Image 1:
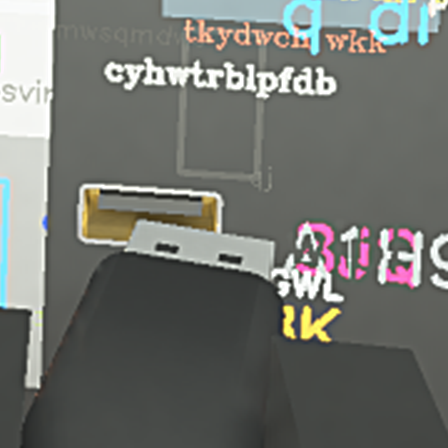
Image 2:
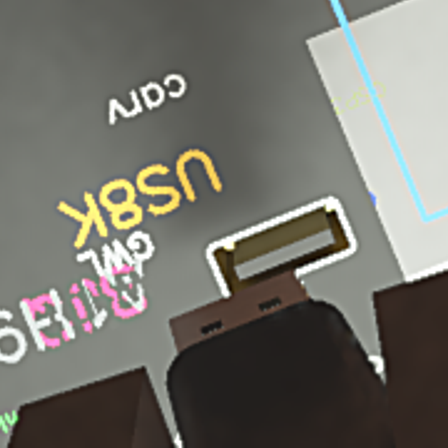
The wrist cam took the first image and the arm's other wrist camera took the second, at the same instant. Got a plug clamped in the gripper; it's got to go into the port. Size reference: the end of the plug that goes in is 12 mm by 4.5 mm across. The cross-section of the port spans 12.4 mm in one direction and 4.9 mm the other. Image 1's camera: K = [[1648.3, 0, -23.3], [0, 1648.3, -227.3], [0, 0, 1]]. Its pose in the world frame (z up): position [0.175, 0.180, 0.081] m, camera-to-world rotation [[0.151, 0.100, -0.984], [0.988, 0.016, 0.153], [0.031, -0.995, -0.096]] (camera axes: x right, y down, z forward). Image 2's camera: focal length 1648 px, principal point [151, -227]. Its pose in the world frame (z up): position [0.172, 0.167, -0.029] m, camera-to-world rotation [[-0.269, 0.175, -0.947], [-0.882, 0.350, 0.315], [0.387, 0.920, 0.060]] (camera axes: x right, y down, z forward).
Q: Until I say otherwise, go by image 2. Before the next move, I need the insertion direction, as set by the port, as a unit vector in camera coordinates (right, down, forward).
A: [0.02, -0.07, 1.00]

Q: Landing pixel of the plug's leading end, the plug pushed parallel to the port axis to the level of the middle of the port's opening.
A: [236, 274]

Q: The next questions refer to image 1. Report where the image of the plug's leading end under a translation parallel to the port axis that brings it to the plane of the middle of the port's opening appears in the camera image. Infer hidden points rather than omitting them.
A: [202, 214]

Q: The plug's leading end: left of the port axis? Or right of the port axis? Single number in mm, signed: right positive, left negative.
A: 4.8

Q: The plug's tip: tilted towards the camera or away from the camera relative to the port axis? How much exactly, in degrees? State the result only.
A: 0°

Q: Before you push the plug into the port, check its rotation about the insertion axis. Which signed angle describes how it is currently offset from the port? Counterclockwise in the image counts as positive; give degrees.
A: -3°

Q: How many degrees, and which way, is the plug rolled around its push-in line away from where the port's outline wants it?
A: 3° clockwise.

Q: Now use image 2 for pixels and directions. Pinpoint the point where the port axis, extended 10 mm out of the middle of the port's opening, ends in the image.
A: [287, 290]

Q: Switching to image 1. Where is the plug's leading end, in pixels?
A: [203, 254]

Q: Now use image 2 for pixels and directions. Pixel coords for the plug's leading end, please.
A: [239, 316]

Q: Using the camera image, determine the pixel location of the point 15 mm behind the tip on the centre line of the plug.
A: [268, 384]

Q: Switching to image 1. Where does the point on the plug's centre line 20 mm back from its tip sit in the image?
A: [173, 353]

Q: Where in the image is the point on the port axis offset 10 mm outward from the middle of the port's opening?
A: [147, 258]

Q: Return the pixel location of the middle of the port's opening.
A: [149, 217]

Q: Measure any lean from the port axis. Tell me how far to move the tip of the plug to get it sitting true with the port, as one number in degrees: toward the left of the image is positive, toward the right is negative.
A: 7°

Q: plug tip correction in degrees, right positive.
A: -7

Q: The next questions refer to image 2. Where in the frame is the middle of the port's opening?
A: [281, 249]

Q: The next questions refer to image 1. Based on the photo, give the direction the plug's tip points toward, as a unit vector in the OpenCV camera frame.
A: [0.25, -0.09, 0.97]

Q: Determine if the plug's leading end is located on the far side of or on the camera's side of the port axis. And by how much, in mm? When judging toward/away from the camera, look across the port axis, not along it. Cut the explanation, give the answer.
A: 0.5 mm to the camera's side

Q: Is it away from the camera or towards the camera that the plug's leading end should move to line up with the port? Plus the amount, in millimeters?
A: 0.5 mm away

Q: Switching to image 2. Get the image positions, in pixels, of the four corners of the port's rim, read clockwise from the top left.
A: [209, 249], [333, 200], [353, 248], [229, 297]

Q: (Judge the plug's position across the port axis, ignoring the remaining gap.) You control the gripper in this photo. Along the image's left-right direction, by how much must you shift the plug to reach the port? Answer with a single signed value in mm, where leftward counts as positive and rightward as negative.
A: -4.4 mm
